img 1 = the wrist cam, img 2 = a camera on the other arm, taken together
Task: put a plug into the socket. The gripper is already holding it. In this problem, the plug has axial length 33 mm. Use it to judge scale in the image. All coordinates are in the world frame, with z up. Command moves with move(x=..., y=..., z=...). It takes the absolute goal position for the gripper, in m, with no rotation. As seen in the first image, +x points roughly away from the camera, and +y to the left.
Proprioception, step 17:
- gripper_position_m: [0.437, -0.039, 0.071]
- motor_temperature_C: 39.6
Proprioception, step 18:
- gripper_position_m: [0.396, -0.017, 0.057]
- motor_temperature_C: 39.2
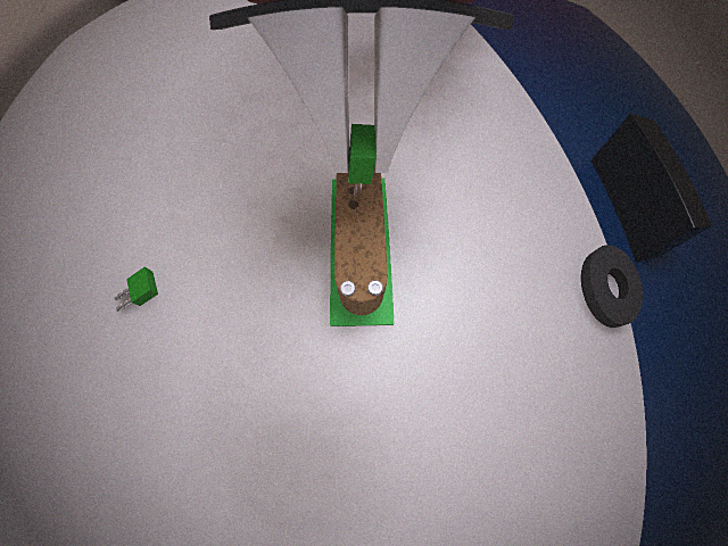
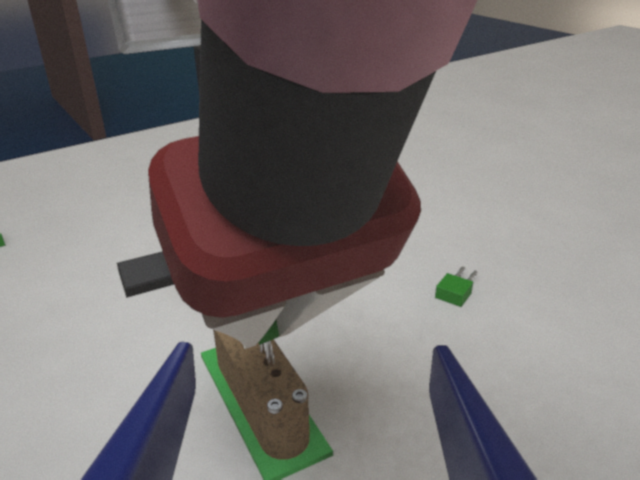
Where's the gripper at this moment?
[0.396, -0.017, 0.057]
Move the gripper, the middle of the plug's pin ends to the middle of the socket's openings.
move(x=0.396, y=-0.015, z=0.050)
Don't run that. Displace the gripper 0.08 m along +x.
move(x=0.476, y=-0.017, z=0.057)
